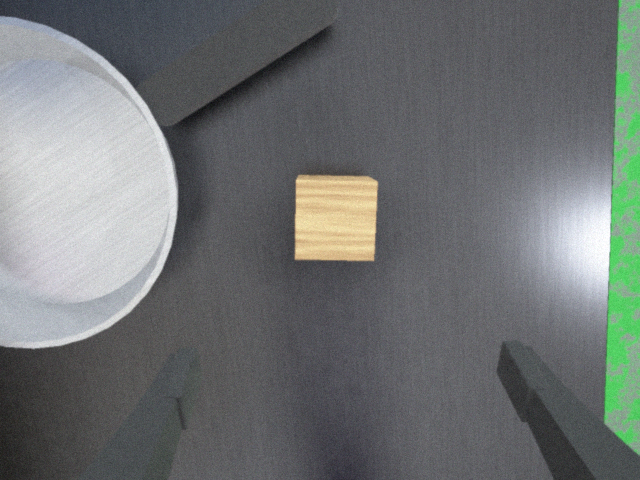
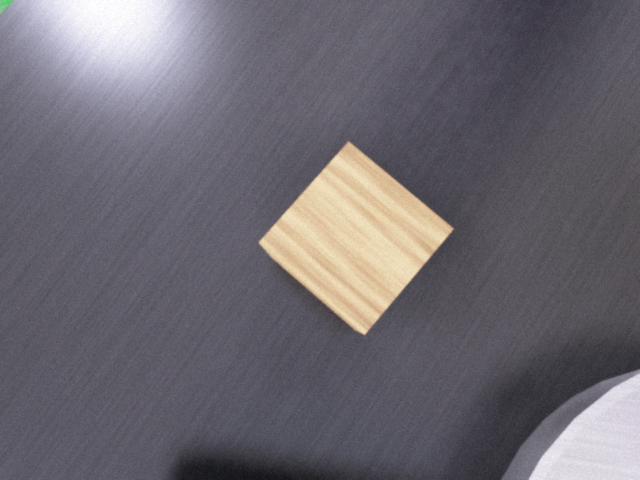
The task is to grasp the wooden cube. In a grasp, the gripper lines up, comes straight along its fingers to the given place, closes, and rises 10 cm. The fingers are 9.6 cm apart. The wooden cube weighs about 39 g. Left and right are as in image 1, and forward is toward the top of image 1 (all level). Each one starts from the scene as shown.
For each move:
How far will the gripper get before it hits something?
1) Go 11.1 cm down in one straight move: All the way
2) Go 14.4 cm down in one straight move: About 13.1 cm
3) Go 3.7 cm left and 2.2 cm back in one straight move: All the way
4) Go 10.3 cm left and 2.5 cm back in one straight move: All the way
